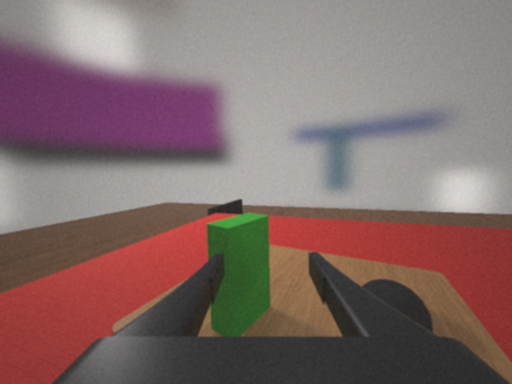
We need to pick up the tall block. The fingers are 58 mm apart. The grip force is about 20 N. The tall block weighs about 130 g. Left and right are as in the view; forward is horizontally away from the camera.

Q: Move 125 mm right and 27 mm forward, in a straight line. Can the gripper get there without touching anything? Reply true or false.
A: true
